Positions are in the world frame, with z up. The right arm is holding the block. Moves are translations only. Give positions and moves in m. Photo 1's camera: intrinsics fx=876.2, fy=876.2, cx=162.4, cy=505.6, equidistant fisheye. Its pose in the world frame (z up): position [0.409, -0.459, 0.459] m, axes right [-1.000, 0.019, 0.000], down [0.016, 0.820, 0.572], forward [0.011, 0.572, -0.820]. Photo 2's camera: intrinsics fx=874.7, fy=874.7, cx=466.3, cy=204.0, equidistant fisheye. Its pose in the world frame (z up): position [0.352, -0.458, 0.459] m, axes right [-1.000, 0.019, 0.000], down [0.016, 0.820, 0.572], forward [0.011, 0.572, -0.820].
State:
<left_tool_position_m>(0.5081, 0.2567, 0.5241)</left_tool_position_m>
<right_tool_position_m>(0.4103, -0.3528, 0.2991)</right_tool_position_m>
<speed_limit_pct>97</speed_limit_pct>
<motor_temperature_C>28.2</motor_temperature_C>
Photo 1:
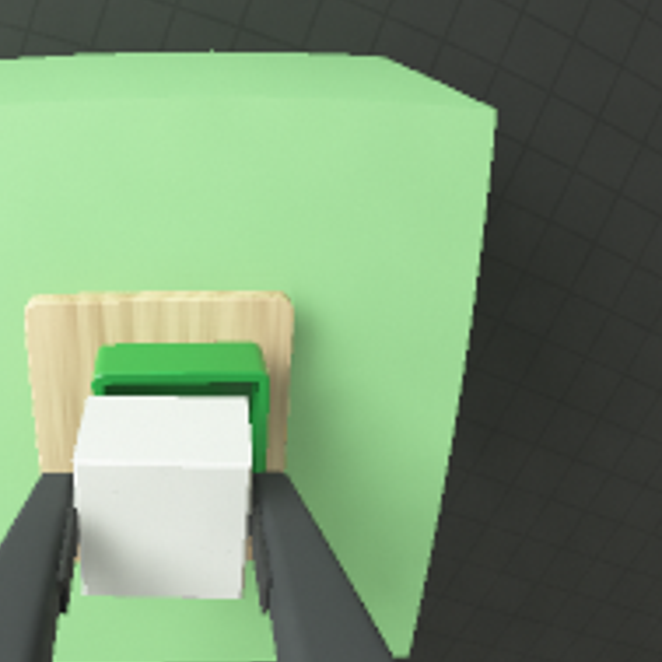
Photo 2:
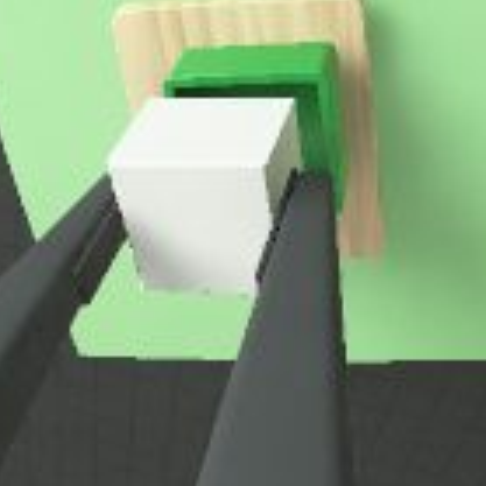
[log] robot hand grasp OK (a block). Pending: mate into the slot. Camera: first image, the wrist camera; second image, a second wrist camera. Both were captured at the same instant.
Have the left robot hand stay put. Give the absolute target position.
(0.5081, 0.2567, 0.5241)
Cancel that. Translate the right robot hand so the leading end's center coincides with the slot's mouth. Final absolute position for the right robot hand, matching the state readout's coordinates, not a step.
(0.4069, -0.3509, 0.2905)
